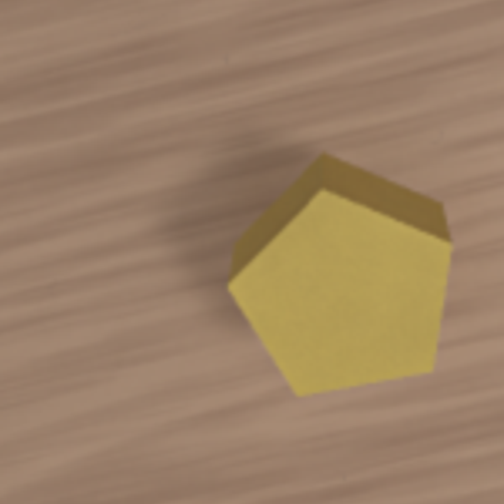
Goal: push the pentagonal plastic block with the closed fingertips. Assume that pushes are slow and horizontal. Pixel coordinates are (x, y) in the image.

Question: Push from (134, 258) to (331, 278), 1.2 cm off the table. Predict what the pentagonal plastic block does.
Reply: It slides along with almost no turn.
